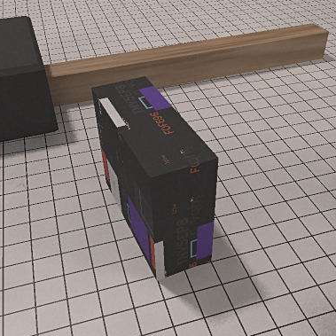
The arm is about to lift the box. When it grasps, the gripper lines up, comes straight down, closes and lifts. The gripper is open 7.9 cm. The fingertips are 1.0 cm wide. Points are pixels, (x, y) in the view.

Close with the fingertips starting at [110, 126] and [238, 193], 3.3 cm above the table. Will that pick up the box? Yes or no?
No
